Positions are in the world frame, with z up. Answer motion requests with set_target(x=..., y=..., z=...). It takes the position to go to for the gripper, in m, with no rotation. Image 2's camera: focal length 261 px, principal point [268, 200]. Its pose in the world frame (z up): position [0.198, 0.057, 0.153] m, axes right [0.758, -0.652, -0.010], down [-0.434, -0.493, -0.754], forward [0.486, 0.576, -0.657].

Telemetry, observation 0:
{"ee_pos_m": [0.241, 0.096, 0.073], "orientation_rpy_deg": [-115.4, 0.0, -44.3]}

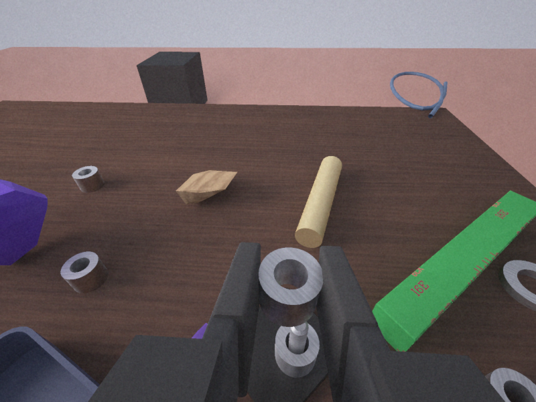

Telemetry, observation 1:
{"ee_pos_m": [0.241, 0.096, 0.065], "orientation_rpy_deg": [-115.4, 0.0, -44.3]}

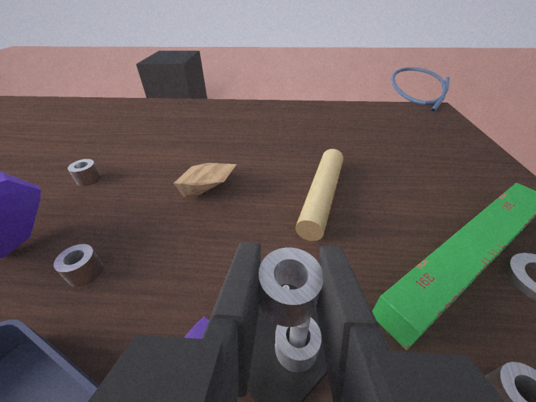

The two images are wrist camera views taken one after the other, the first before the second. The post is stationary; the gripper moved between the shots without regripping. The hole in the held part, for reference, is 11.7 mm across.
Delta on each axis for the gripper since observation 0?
[0.000, 0.000, -0.008]
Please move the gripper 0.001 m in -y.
set_target(x=0.241, y=0.095, z=0.065)
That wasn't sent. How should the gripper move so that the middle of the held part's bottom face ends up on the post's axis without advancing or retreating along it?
set_target(x=0.247, y=0.092, z=0.065)
